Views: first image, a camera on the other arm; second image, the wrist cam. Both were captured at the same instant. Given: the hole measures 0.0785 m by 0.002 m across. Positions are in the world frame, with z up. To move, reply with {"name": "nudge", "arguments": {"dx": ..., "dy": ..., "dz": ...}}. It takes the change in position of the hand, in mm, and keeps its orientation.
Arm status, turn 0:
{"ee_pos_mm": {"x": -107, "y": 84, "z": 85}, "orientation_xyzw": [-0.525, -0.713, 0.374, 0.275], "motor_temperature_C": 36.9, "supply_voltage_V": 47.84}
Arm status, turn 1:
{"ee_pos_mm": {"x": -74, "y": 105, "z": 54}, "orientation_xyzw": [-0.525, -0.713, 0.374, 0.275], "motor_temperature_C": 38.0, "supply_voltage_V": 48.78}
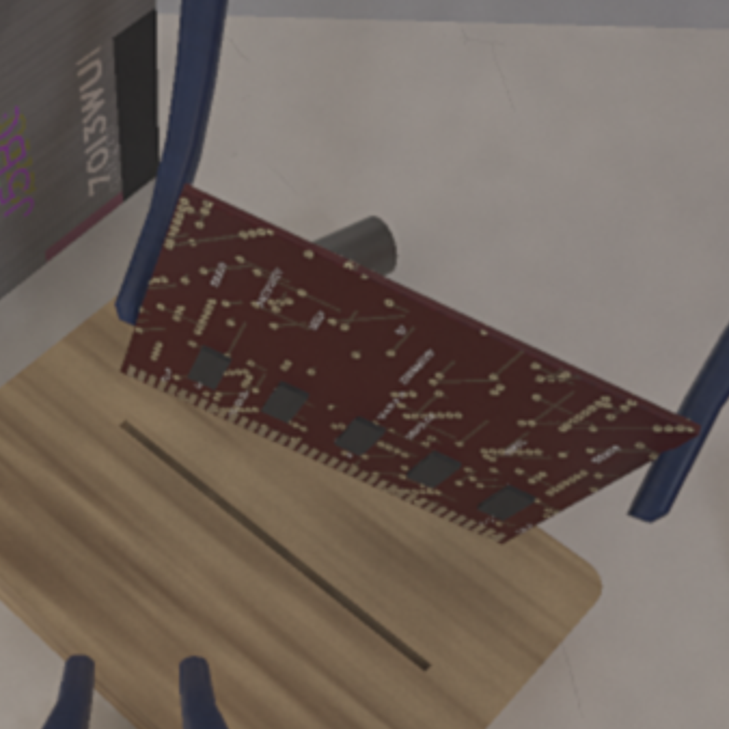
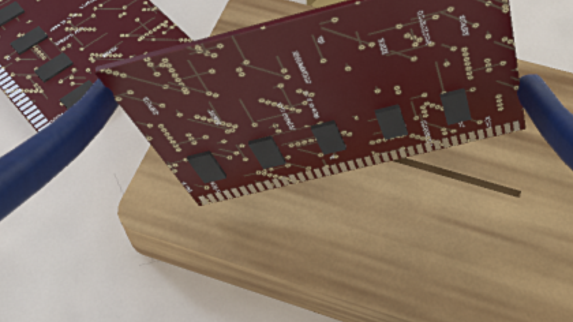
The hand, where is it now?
{"x": -74, "y": 105, "z": 54}
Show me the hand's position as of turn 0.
{"x": -107, "y": 84, "z": 85}
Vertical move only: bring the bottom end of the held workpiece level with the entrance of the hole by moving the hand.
{"name": "nudge", "arguments": {"dx": 0, "dy": 0, "dz": -14}}
